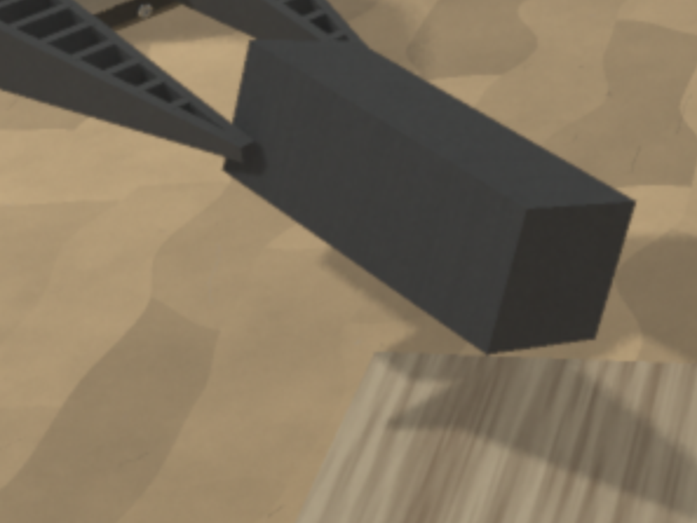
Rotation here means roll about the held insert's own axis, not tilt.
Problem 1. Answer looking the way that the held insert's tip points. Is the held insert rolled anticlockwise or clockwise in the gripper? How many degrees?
Anticlockwise, 22.6°

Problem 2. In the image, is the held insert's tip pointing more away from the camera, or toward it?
Toward

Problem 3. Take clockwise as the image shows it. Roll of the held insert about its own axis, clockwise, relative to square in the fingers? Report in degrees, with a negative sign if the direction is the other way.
22.6

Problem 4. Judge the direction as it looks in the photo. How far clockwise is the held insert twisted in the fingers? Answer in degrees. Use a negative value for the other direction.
22.6

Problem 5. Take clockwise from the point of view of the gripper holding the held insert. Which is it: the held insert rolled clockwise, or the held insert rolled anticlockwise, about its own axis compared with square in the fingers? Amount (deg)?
Anticlockwise, 22.6°
